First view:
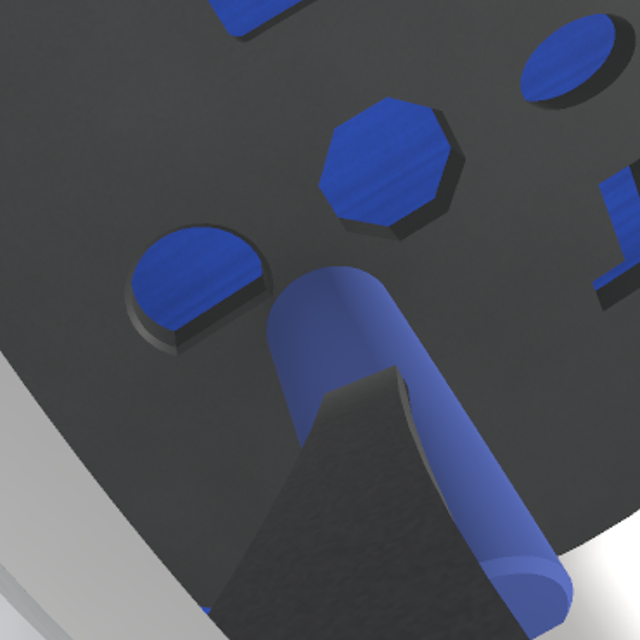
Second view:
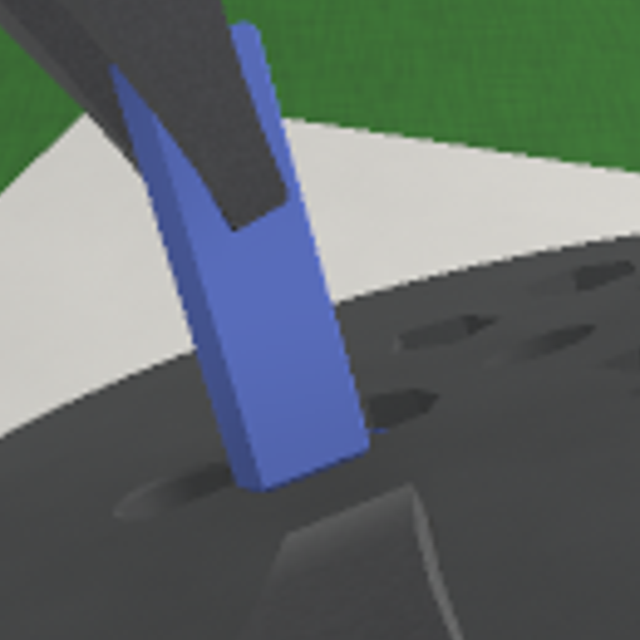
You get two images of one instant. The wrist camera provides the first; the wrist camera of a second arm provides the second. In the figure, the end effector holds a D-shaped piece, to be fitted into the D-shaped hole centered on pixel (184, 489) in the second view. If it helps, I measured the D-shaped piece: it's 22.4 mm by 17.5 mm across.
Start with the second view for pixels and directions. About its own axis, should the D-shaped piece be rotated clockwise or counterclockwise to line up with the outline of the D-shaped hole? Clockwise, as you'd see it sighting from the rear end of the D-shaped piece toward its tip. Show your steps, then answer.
Across its tip, its midline runs from [248, 489] to [358, 446]
Matched to the D-shaped hole, that would run from [249, 490] to [356, 446]
So it's rolled about 4° clockwise
=> counterclockwise

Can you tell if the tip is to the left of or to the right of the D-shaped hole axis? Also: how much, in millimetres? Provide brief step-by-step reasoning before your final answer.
Tip at [304, 467], D-shaped hole at [184, 489]
Gap along the axis ≈ 1.1 mm
Pushed straight in, it lands at [305, 474]
Its miss has a component of 120.3 px right
Scale that way ≈ 6.11 px/mm
Offset = 120.3 / 6.11 = 19.7 mm
=> right, 19.7 mm

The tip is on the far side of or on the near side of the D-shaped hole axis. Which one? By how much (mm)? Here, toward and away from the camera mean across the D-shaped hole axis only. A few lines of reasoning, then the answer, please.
The second view: tip at [304, 467], D-shaped hole at [184, 489]
The first view: tip at [329, 322], D-shaped hole at [199, 293]
Let g be the gap along the axis, d the offset away from the second view's camera, and s the offset to the right in the second view
s ≈ 19.7 mm
In the second view it looks -2.5 mm out along the axis: 0.96 g + 0.28 d - 0.01 s = -2.5
In the first view it looks 8.6 mm out along the axis: 0.45 g - 0.88 d - 0.11 s = 8.6
Solving: g = 1.0 mm, d = -11.7 mm
=> near side, 11.7 mm
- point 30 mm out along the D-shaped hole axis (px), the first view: [218, 397]
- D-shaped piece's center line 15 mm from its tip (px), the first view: [351, 369]
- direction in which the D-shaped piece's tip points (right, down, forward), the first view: [-0.25, -0.48, 0.84]
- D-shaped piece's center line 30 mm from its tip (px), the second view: [252, 288]
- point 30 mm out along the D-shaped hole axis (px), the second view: [130, 319]
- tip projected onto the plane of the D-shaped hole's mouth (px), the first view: [328, 319]
